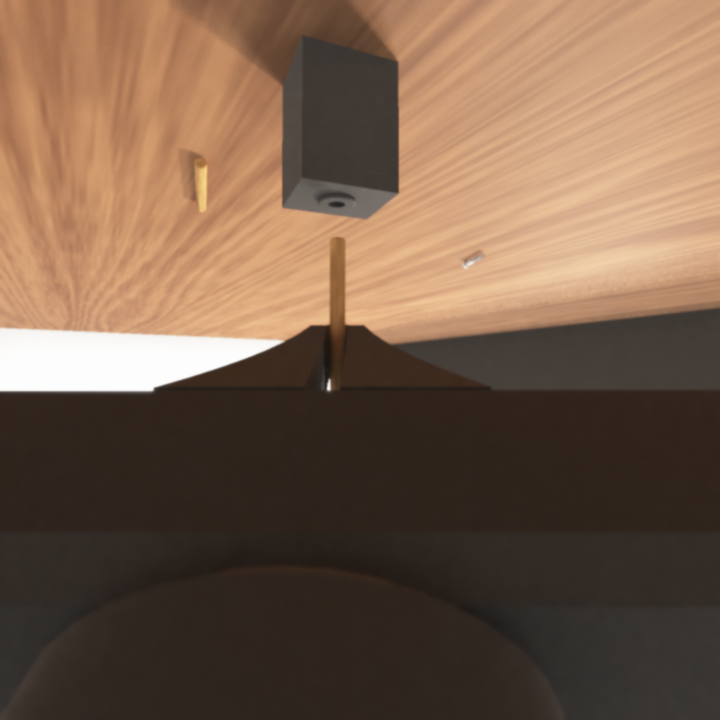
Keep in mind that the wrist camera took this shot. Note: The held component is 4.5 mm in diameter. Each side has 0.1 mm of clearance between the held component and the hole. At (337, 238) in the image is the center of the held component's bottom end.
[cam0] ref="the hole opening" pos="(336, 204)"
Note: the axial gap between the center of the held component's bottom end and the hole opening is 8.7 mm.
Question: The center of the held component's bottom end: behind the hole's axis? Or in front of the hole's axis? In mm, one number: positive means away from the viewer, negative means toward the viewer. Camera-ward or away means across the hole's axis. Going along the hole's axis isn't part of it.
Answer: 2.9
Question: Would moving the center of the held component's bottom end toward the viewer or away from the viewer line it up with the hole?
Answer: Toward
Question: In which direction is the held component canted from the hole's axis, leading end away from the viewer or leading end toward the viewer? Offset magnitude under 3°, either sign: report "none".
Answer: none
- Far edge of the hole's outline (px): (336, 207)
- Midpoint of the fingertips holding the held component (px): (338, 346)
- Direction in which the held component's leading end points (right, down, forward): [0.00, -1.00, 0.04]
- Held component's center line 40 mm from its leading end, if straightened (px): (337, 380)
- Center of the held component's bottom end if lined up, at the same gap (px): (336, 235)
